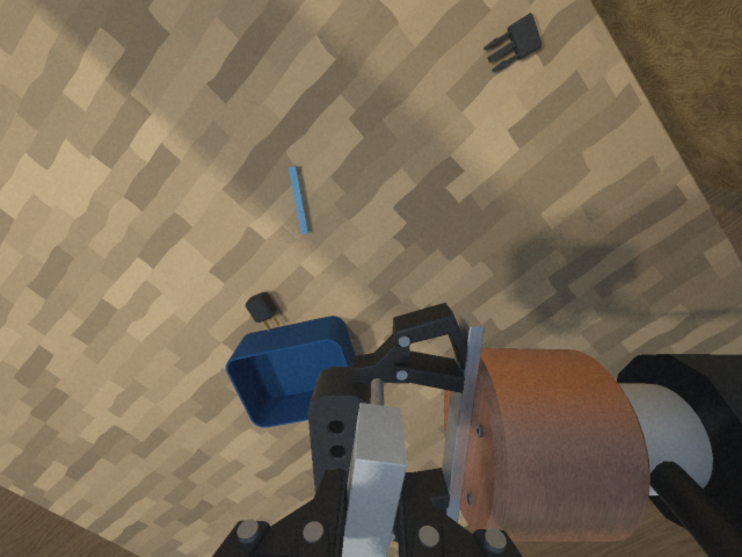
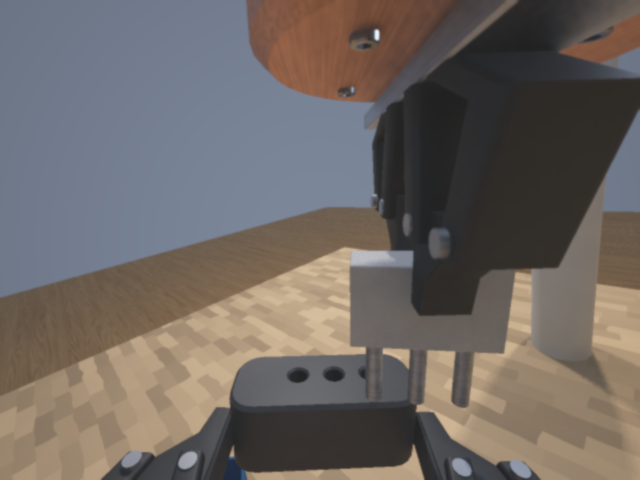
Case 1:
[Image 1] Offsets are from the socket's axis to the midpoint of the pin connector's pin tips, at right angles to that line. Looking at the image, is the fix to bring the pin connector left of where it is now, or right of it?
The fix is to bring it left.

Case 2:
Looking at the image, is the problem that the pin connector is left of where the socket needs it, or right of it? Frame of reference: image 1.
It's right of it.

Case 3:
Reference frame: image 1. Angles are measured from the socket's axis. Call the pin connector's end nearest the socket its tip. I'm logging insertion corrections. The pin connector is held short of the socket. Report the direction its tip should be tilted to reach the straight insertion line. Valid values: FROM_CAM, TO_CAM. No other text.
FROM_CAM

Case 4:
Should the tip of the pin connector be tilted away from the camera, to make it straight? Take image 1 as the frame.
Yes

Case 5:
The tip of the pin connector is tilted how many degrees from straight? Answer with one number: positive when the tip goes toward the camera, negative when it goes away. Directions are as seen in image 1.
+2°

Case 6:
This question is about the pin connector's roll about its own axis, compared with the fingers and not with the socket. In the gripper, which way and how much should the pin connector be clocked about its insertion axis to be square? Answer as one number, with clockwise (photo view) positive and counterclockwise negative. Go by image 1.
-7°

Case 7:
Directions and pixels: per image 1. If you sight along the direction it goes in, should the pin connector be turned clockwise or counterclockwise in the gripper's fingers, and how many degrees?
Counterclockwise, 7 degrees

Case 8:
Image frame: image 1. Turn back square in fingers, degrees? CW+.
-7°

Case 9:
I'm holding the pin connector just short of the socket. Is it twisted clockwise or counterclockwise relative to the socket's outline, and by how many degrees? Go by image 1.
Clockwise, 10 degrees.

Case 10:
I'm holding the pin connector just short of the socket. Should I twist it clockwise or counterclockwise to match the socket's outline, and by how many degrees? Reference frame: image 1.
Counterclockwise, 10 degrees.

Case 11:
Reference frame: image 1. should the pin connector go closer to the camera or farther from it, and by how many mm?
farther from the camera, 23.9 mm

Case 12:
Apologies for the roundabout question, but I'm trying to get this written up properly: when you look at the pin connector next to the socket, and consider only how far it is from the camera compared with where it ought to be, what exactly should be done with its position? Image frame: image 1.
Move it farther from the camera
